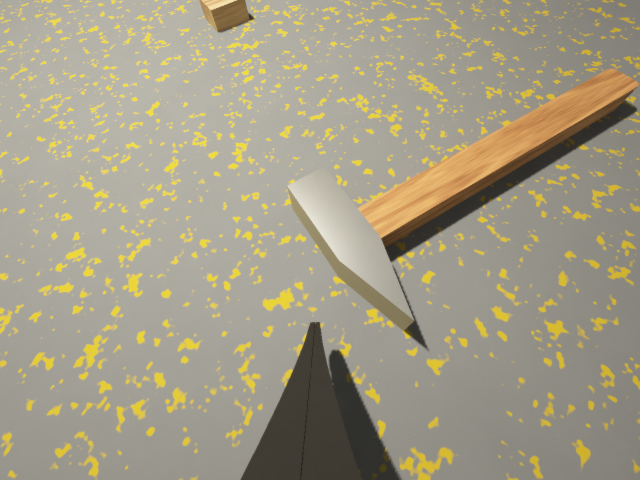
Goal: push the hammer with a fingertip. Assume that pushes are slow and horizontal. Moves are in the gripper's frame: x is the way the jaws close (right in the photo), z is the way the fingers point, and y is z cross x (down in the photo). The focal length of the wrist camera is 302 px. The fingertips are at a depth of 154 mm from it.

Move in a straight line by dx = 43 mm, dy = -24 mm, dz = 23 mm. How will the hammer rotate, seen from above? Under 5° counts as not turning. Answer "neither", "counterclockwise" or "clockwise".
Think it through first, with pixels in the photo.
The push goes from [315, 328] to [393, 266].
In the photo, it goes mostly right.
The center of mass is at [365, 224]. Projected to the push's height, it's at [367, 216].
The push's line passes below the center of mass.
Pushing right, below the center of mass, turns it counterclockwise.
Answer: counterclockwise

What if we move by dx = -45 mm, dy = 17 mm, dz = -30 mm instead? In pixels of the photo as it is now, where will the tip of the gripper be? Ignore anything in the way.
[211, 401]

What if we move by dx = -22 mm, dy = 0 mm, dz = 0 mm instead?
[272, 329]
